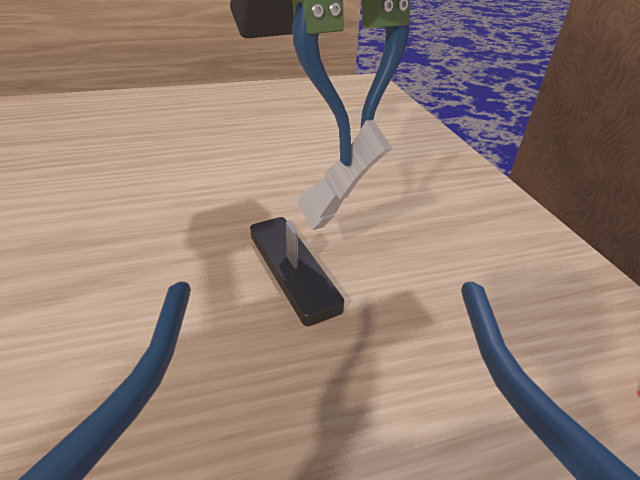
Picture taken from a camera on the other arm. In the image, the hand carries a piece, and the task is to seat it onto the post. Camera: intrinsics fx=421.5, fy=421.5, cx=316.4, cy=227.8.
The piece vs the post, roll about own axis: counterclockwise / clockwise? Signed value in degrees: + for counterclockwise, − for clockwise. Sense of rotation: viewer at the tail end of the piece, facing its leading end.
10.3
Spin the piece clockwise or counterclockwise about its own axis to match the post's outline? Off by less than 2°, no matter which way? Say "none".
clockwise
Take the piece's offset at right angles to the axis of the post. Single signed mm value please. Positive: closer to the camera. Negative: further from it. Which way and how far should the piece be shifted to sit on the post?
5
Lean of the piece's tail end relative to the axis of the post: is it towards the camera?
yes
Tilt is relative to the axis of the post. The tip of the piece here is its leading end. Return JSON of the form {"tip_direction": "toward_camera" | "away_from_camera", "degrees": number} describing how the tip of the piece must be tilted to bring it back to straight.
{"tip_direction": "toward_camera", "degrees": 17.4}
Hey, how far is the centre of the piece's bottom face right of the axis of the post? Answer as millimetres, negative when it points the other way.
11
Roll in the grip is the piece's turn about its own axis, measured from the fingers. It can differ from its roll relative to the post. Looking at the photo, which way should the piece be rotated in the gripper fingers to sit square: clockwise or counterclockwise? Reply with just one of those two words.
clockwise
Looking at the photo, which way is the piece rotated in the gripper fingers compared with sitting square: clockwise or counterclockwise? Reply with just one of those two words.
counterclockwise
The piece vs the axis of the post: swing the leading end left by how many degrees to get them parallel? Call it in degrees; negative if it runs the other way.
-26.4
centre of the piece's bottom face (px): (310, 214)
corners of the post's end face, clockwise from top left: (285, 222), (289, 221), (298, 233), (294, 234)
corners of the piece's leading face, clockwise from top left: (296, 201), (308, 199), (324, 227), (312, 230)
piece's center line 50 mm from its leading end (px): (355, 162)
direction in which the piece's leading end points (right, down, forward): [-0.47, 0.51, 0.72]
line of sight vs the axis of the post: 52.4°
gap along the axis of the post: 6 mm
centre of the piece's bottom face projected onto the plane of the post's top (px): (309, 222)
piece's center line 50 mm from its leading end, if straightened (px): (311, 137)
